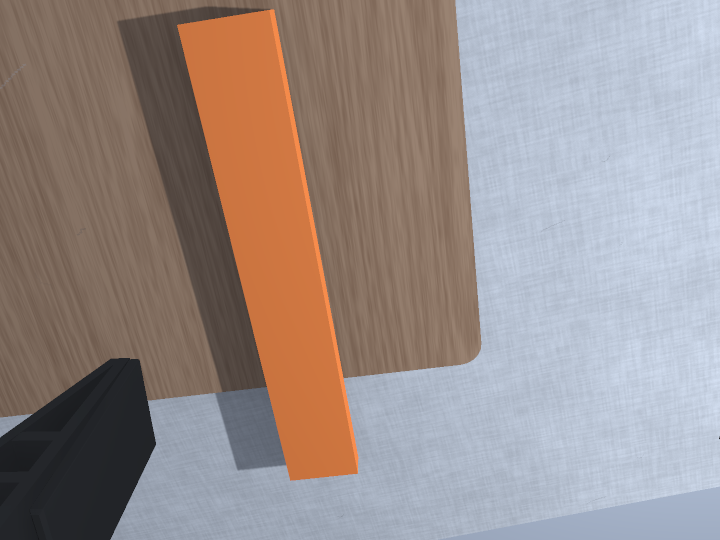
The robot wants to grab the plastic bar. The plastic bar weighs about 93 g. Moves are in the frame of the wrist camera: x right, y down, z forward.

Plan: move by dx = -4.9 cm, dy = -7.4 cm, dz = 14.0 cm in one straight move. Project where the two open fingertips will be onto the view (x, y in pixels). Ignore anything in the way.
[147, 141] and [392, 136]

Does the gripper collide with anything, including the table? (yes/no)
no
